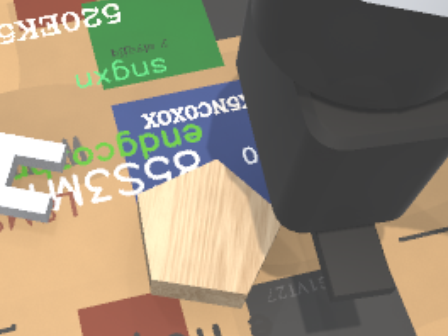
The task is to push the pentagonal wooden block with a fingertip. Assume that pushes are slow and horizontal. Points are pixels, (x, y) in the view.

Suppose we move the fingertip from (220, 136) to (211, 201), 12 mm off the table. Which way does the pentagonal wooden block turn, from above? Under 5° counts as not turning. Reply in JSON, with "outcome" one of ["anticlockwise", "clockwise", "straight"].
{"outcome": "straight"}
